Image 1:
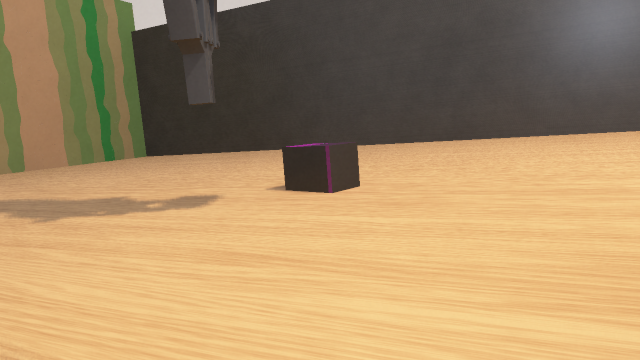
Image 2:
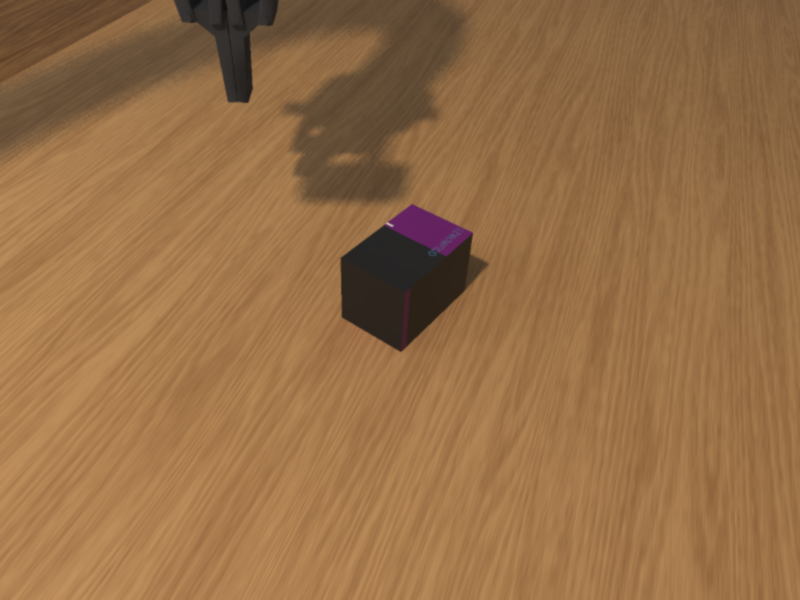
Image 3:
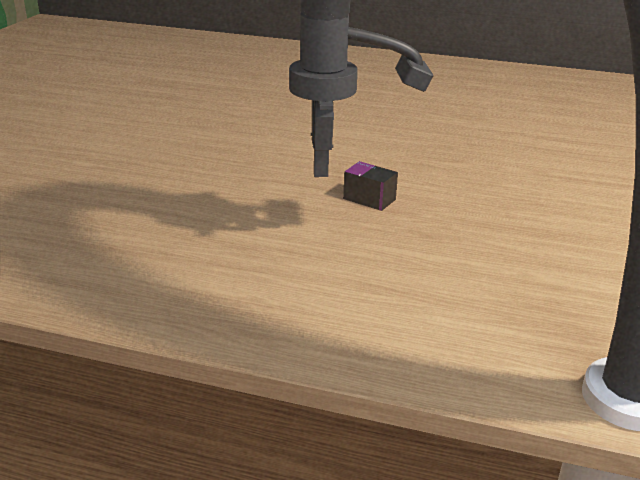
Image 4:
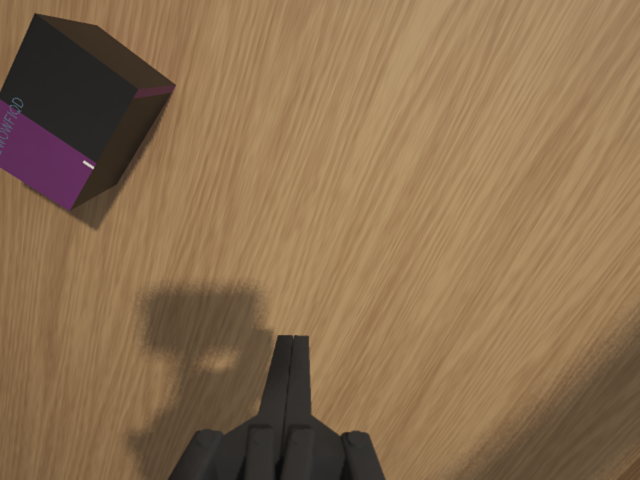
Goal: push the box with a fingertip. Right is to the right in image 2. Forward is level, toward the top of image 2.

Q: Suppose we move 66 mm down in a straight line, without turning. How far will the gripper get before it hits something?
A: All the way
